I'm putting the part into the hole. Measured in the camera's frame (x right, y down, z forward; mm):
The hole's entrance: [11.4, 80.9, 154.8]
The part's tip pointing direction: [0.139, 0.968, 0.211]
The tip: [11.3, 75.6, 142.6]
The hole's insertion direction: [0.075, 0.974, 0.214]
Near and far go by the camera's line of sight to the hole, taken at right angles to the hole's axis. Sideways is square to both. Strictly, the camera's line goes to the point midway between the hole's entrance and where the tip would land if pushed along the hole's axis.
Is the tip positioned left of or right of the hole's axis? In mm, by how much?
0.8 mm right

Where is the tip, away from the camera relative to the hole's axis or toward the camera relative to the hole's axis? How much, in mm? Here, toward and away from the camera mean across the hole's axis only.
10.8 mm toward

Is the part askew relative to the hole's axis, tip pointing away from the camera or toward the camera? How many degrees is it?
0°

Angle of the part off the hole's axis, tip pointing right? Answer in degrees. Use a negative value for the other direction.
4
